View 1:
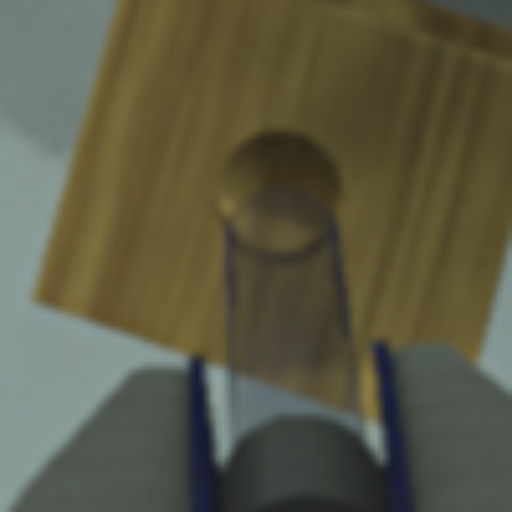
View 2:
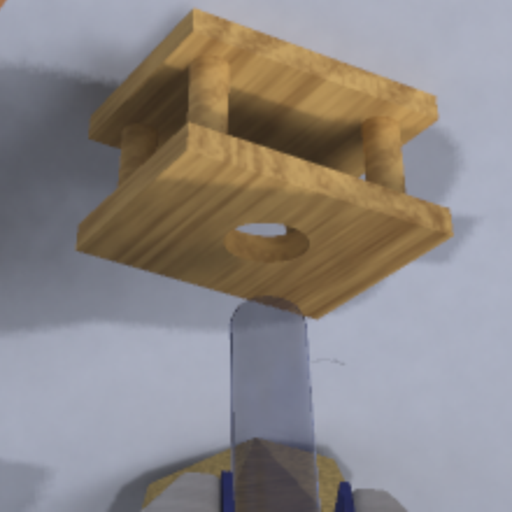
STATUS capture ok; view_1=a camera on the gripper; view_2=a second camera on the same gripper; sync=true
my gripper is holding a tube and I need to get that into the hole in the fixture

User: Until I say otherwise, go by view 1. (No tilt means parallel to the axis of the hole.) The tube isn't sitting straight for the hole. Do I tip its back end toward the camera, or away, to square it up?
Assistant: Toward

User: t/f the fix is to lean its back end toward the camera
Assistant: true

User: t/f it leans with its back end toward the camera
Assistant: false
